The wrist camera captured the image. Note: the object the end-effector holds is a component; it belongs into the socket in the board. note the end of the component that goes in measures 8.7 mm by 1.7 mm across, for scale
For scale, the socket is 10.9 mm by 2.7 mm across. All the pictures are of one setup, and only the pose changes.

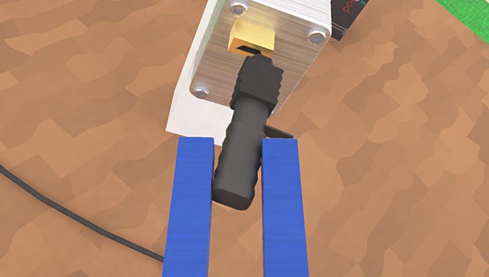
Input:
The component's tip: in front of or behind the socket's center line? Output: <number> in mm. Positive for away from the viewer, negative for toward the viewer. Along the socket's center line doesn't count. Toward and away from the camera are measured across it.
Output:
1

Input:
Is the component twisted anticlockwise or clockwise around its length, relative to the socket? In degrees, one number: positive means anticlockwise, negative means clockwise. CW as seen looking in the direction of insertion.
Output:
1

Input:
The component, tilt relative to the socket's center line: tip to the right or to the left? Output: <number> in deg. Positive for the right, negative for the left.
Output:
6

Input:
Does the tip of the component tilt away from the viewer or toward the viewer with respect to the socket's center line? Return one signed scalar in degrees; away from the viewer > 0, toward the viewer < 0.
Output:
5

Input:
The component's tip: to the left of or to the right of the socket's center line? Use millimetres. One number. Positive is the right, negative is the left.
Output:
5
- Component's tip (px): [264, 57]
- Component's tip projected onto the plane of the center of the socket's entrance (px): [264, 54]
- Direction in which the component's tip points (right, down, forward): [0.18, -0.74, 0.65]

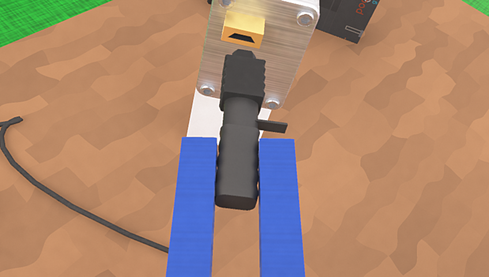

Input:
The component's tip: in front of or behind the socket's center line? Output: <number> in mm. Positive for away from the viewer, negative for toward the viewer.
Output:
-3

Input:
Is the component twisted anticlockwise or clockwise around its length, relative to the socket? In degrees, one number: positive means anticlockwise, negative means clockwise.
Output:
3

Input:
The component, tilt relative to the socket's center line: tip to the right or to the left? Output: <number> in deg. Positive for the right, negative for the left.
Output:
-2

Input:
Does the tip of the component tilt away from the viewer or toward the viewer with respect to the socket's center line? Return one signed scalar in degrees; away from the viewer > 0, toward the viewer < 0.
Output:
-1

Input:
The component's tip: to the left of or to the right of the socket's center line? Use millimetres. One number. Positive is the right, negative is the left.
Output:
2
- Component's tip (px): [244, 51]
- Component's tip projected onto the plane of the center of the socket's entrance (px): [247, 31]
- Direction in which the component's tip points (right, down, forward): [0.04, -0.78, 0.62]

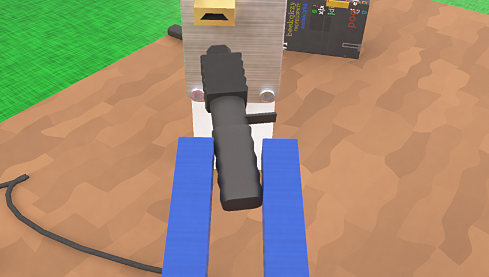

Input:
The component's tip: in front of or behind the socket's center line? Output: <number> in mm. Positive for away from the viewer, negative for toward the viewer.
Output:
4

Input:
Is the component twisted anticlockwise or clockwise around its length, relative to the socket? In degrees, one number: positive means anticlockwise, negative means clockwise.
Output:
0

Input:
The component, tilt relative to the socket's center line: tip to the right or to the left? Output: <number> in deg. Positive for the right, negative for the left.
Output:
-10

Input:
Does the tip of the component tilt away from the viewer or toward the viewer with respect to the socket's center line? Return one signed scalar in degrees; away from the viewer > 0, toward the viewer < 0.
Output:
-14

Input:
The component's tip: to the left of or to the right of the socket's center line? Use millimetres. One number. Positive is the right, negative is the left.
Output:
3
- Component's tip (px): [218, 46]
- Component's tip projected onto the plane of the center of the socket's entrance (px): [220, 27]
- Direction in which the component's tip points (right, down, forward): [-0.14, -0.81, 0.57]

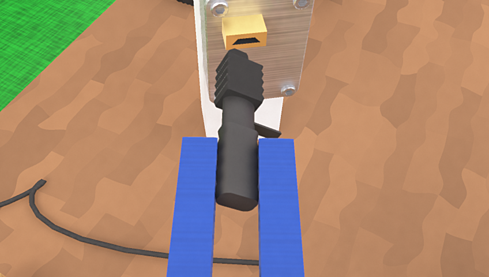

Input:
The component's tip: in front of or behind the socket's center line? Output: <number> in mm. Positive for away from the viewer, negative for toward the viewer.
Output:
-1

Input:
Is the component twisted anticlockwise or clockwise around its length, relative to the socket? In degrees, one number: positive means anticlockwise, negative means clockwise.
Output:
-27

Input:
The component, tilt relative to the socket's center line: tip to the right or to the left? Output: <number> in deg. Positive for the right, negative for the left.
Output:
10

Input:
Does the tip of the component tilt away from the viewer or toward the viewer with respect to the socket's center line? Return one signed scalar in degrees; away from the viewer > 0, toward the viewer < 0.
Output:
5

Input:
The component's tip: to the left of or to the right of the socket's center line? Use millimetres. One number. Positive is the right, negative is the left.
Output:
-3
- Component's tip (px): [239, 51]
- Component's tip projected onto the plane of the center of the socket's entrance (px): [237, 41]
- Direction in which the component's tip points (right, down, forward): [0.01, -0.78, 0.63]
